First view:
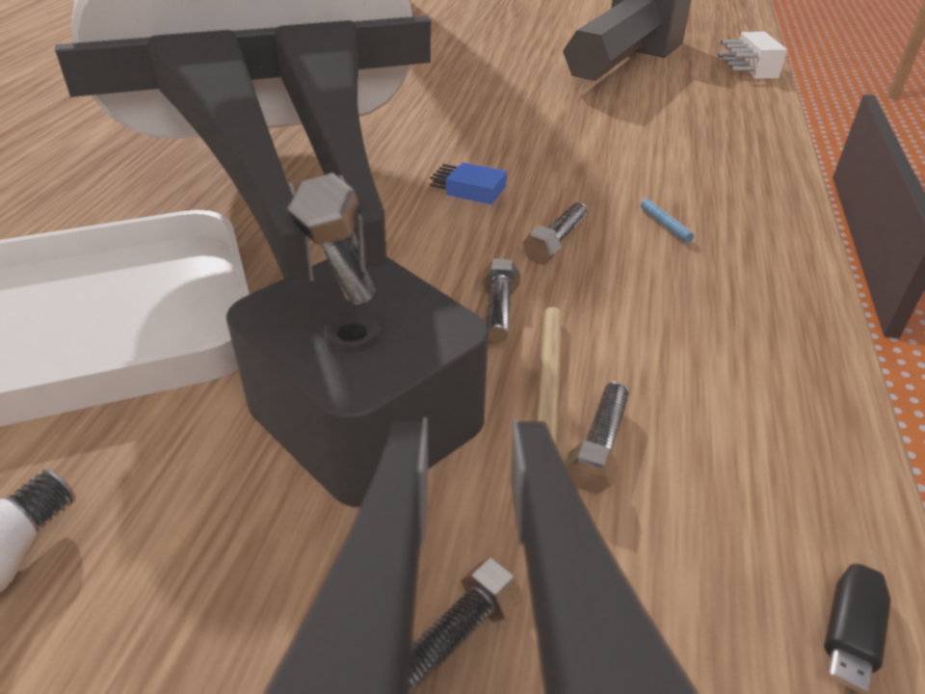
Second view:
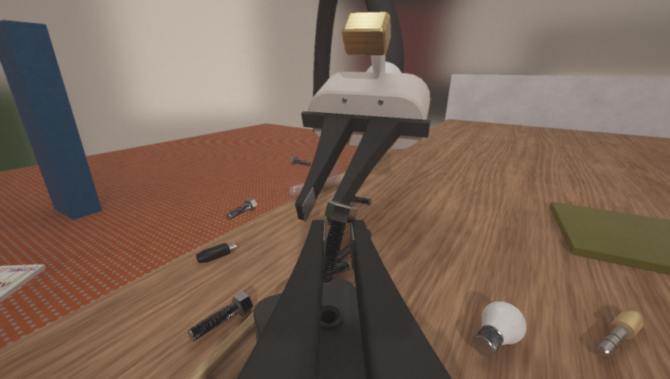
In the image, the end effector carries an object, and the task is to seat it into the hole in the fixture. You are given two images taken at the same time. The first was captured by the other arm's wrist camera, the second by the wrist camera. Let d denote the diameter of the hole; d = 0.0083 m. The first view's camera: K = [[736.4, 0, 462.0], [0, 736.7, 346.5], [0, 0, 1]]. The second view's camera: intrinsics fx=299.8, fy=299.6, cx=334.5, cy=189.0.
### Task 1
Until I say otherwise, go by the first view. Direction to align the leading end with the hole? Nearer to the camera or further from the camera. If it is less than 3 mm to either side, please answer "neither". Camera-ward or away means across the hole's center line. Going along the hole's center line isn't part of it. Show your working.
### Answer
The first view: leading end at x=360, y=291, hole at x=351, y=328
The second view: leading end at x=323, y=280, hole at x=328, y=314
Let g be the gap along the axis, d the offset away from the first view's camera, and s the offset to the right in the first view
s ≈ 3.1 mm
In the first view it looks 9.0 mm out along the axis: 0.78 g + 0.62 d - 0.01 s = 9.0
In the second view it looks 14.5 mm out along the axis: 0.72 g - 0.69 d + 0.12 s = 14.5
Solving: g = 15.2 mm, d = -4.6 mm
Final answer: Further
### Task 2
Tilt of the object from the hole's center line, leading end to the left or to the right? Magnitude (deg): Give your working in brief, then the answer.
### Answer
Leading end at x=360, y=291
30 mm back along its center line: x=329, y=218
If it were straight, that would be at x=349, y=184
The difference has a component of 24.1 px to the left
At about 4.53 px/mm, that's 24.1 / 4.53 = 5.3 mm
Its upper end leans asin(5.3 / 30) = 10° that way, so its leading end points to the right
Final answer: Right, 10°
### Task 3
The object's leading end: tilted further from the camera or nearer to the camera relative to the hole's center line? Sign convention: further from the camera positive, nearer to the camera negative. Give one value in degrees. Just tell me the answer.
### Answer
21
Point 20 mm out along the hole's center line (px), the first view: x=345, y=266
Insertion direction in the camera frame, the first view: [-0.01, 0.76, 0.65]
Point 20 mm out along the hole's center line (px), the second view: x=328, y=279
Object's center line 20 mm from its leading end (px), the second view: x=334, y=239
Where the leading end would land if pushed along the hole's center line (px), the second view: x=323, y=306
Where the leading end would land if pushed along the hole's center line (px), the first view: x=364, y=337
